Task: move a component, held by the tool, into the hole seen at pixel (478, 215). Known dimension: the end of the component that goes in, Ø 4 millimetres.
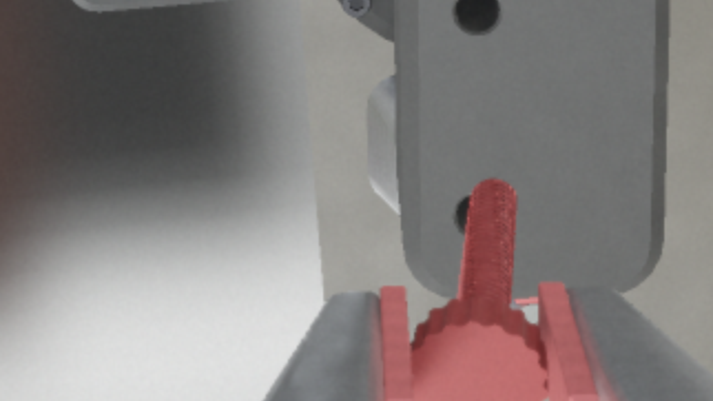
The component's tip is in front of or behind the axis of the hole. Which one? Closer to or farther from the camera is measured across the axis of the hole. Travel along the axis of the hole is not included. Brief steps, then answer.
Tip at [493, 198], hole at [478, 215]
Gap along the axis ≈ 17.4 mm
Pushed straight in, it lands at [476, 136]
Its miss has a component of 77.4 px toward the viewer
Scale that way ≈ 9.96 px/mm
Offset = 77.4 / 9.96 = 7.8 mm
Final answer: In front
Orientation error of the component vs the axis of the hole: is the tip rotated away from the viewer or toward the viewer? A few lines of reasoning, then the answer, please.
Tip at [493, 198]
20 mm back along its center line: [480, 334]
If it were straight, that would be at [520, 295]
The difference has a component of 30.0 px away from the viewer
At about 13.32 px/mm, that's 30.0 / 13.32 = 2.3 mm
Its tail end leans asin(2.3 / 20) = 7° that way, so its tip points toward the viewer
Final answer: Toward
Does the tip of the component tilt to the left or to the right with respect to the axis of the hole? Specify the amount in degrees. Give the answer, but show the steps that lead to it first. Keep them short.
Tip at [493, 198]
20 mm back along its center line: [480, 334]
If it were straight, that would be at [520, 295]
The difference has a component of 47.8 px to the left
At about 14.25 px/mm, that's 47.8 / 14.25 = 3.4 mm
Its tail end leans asin(3.4 / 20) = 10° that way, so its tip points to the right
Final answer: 10° right
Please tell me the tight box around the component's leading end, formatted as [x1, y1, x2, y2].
[470, 177, 516, 218]
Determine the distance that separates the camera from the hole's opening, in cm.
14.1 cm
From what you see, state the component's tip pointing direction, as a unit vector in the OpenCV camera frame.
[0.11, -0.34, 0.93]
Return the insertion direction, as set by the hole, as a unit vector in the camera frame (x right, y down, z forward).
[-0.02, -0.20, 0.98]
